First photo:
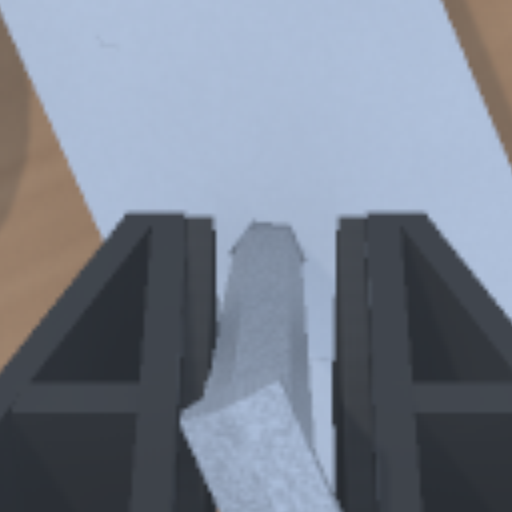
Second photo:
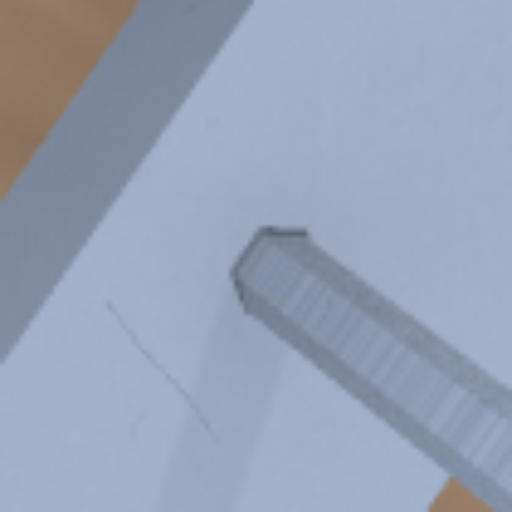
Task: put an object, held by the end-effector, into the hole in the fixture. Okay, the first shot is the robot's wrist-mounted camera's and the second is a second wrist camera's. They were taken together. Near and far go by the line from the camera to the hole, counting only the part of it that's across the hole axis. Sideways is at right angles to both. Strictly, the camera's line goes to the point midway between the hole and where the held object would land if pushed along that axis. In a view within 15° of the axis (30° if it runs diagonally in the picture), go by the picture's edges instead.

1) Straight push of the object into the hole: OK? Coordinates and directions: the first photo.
Yes. It's lined up and straight, so push it straight in.
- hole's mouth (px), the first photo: (267, 256)
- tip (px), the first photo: (267, 258)
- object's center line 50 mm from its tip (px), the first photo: (260, 358)
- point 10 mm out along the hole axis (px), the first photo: (266, 271)
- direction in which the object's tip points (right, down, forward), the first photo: [0.00, -0.15, 0.99]
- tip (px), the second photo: (274, 273)
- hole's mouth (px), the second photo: (275, 270)
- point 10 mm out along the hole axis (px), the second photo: (357, 334)
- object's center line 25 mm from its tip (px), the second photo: (495, 444)
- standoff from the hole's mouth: 0 mm
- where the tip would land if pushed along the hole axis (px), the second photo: (273, 272)
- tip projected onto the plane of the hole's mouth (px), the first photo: (267, 257)
